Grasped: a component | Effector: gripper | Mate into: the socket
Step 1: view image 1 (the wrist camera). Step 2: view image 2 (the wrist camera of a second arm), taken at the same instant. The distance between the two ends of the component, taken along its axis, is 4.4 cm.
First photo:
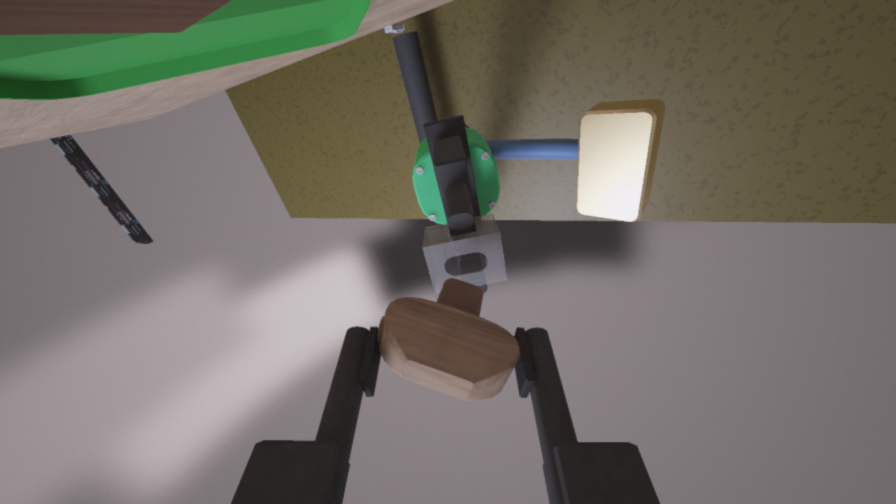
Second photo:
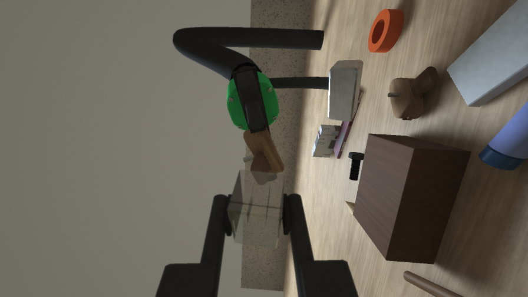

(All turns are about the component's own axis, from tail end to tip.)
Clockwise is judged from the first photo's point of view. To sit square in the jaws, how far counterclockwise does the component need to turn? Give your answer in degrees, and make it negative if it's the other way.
+14

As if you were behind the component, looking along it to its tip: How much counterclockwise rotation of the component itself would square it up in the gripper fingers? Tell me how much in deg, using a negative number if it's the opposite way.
+14
